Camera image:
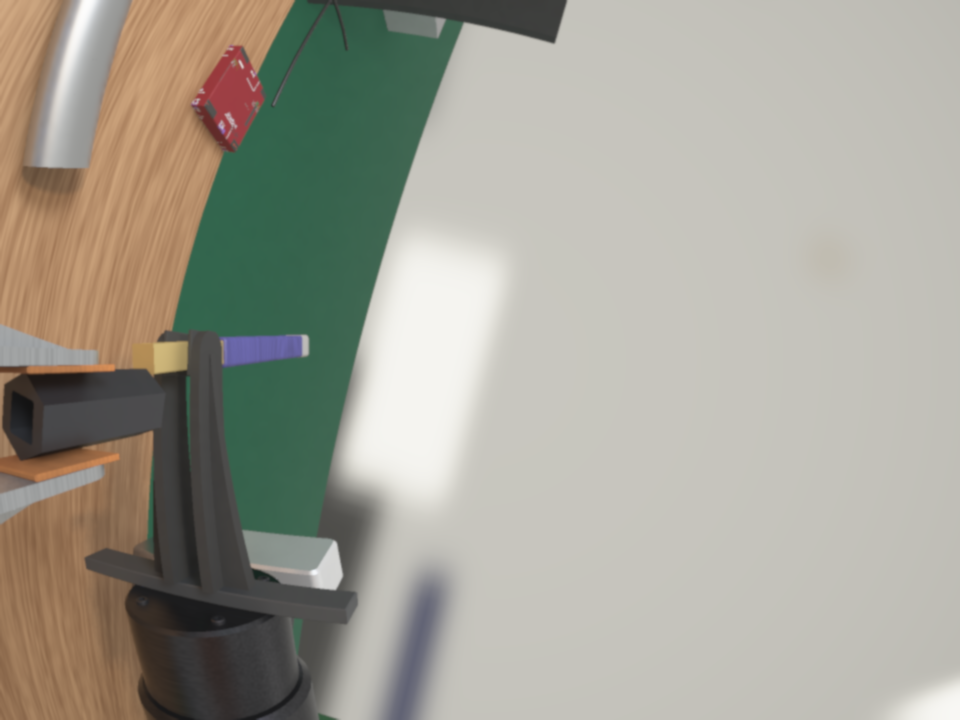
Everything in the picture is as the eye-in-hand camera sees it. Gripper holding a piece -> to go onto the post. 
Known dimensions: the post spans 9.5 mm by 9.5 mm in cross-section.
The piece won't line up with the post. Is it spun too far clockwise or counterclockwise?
It's spun 12.9° too far clockwise.
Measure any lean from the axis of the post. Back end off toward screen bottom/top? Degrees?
Toward screen top, 3.2°
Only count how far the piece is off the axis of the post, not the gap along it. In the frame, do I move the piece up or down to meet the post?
up
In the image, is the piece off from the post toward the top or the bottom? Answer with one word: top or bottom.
bottom
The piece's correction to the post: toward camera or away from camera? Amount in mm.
Away from camera, 2.8 mm.
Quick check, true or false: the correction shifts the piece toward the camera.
False
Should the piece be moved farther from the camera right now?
Yes
